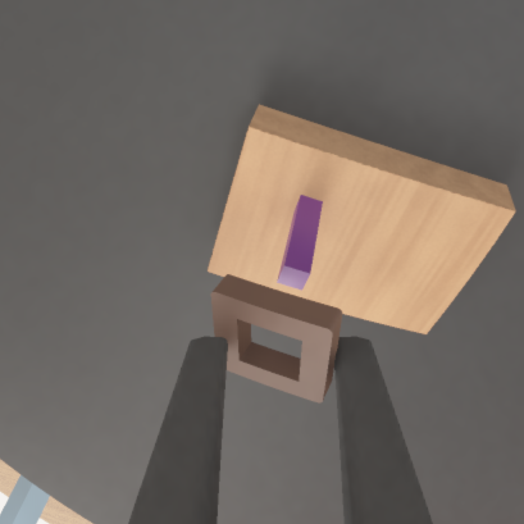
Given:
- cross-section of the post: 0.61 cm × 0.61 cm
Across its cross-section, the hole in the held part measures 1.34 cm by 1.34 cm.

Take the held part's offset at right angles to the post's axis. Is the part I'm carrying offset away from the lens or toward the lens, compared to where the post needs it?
It's offset away from the lens.

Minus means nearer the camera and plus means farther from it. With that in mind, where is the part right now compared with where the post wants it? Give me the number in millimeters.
+1.3 mm

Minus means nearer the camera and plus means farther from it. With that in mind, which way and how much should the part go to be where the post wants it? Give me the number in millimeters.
-1.3 mm

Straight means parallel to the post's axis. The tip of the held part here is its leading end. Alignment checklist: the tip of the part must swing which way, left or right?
left

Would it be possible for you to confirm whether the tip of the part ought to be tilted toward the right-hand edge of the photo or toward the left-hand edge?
It ought to be tilted toward the left-hand edge.

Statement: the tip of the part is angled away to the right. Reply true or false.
true

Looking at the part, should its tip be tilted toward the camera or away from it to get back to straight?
toward

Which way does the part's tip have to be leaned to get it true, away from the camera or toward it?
Toward

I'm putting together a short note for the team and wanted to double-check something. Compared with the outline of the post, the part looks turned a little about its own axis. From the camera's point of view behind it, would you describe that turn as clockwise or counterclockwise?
Counterclockwise

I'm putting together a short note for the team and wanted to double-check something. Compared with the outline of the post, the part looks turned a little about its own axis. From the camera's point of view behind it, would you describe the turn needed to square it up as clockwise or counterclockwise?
Clockwise

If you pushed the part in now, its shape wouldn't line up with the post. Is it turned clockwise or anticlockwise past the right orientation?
It's turned anticlockwise past it.
